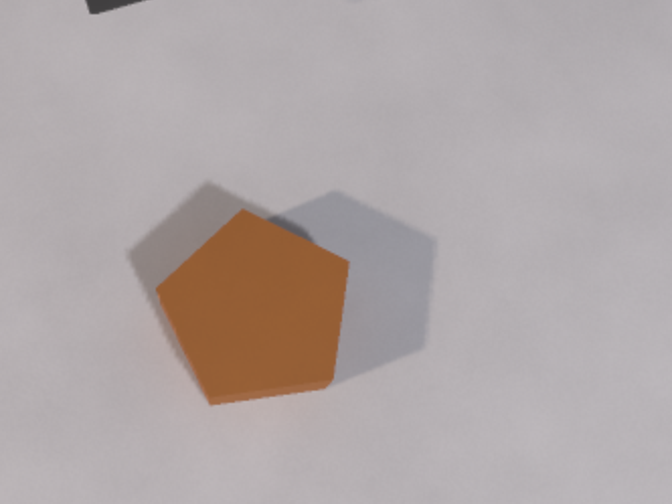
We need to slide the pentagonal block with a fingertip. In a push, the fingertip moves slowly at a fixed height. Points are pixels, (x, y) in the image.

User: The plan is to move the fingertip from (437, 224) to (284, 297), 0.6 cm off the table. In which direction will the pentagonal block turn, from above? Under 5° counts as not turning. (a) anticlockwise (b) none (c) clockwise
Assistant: b
